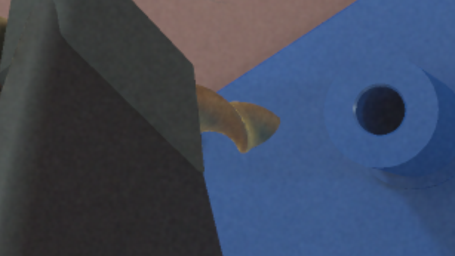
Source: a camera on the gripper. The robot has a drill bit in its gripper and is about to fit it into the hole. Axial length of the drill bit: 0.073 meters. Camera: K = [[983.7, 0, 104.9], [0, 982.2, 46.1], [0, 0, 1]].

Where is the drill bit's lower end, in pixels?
(260, 132)
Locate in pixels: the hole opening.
(379, 110)
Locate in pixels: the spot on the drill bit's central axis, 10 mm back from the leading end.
(231, 123)
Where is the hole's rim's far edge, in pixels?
(356, 102)
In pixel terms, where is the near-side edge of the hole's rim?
(402, 118)
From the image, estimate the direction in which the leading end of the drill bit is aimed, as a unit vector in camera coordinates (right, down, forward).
[0.52, 0.19, 0.83]
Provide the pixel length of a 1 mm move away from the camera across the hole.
6.2
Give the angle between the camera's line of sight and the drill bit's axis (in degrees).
24
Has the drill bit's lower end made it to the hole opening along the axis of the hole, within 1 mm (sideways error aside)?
No
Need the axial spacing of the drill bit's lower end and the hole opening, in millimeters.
20
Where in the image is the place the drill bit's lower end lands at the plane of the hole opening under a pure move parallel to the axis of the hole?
(307, 145)
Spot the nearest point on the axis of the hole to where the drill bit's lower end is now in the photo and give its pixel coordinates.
(338, 92)
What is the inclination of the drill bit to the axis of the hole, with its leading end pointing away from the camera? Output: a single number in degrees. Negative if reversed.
0
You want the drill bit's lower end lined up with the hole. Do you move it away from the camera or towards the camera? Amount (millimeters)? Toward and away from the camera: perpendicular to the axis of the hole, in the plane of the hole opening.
9 mm towards
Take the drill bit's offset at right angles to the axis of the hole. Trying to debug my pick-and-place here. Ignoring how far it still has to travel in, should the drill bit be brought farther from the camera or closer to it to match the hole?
Closer
